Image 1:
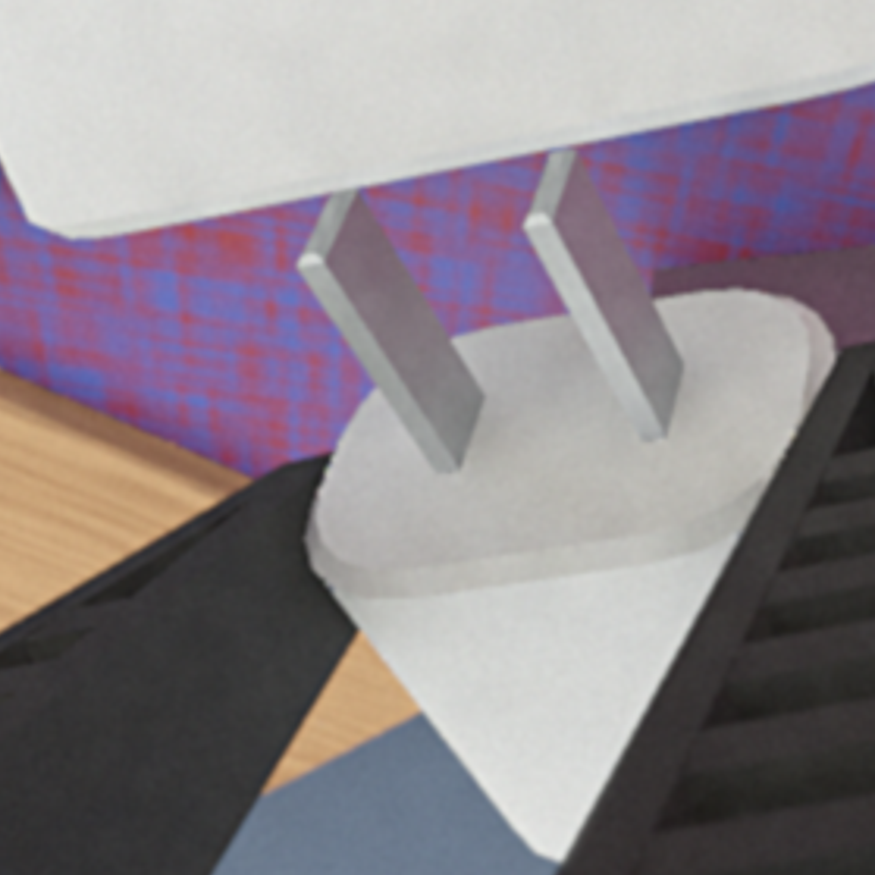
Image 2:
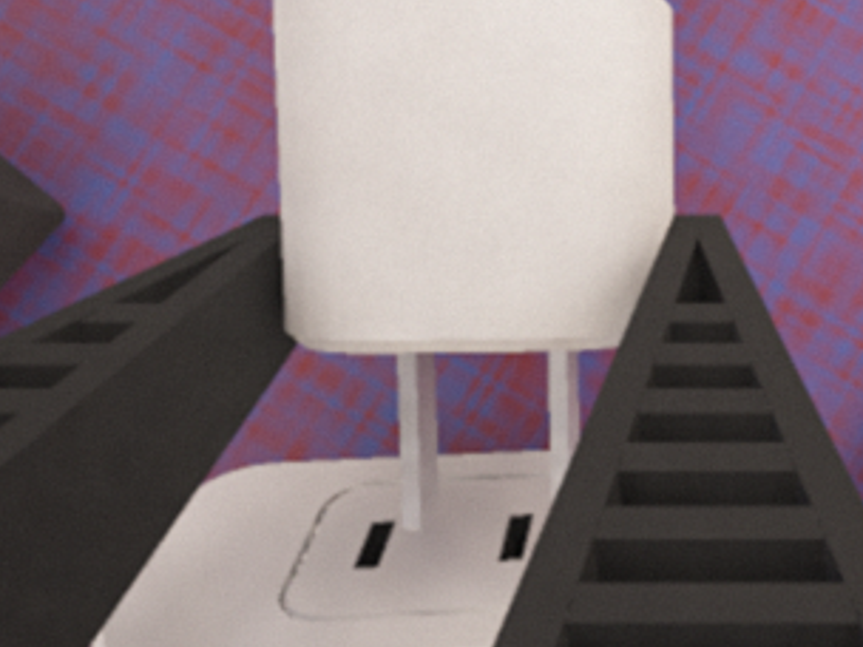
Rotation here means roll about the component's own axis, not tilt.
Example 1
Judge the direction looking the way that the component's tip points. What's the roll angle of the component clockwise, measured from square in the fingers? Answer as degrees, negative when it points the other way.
-4
